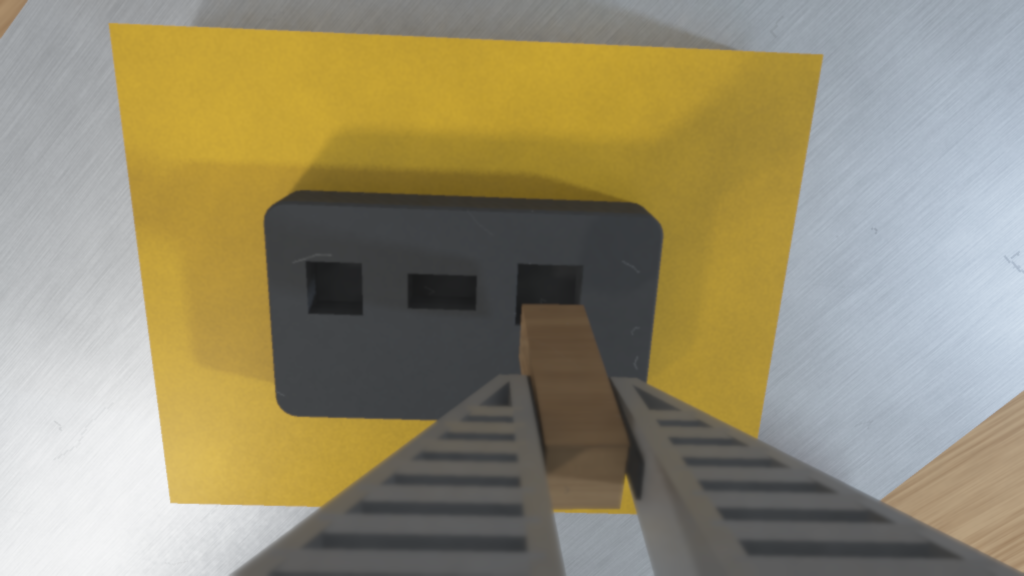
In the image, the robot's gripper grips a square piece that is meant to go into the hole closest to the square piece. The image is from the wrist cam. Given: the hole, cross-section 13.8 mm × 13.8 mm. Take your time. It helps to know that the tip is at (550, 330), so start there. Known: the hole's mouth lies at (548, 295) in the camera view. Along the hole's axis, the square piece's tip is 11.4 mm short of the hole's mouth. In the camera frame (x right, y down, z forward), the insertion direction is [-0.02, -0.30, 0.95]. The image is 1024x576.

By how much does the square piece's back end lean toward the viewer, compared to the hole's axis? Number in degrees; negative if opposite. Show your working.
If it were straight, the square piece would be seen about 22° from end-on
It's seen about 31° from end-on
Its back end leans 31 - 22 = 9° away from the viewer, so its tip points toward the viewer
Answer: -9
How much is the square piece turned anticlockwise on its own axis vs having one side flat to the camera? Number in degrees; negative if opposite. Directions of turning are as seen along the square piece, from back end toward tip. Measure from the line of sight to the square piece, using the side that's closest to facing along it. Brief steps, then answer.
Across its tip, its midline runs from (520, 330) to (580, 330)
Square to the camera, that would run from (521, 337) to (580, 323)
So it's rolled about 15° clockwise
Answer: -15
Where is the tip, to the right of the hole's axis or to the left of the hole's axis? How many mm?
Left, 1.1 mm
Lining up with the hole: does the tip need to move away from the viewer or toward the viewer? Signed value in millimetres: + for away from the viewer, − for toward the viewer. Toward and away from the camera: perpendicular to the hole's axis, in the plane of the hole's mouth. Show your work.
Tip at (550, 330), hole at (548, 295)
Gap along the axis ≈ 11.4 mm
Pushed straight in, it lands at (546, 311)
Its miss has a component of 14.7 px away from the viewer
Scale that way ≈ 4.36 px/mm
Offset = 14.7 / 4.36 = 3.4 mm
Answer: -3.4
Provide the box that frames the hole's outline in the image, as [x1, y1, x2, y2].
[514, 263, 582, 326]
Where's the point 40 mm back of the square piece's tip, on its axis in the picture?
(581, 465)
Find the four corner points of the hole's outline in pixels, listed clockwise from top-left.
(517, 263), (582, 266), (577, 326), (514, 324)
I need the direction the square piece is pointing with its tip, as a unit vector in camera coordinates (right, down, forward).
[-0.06, -0.44, 0.89]
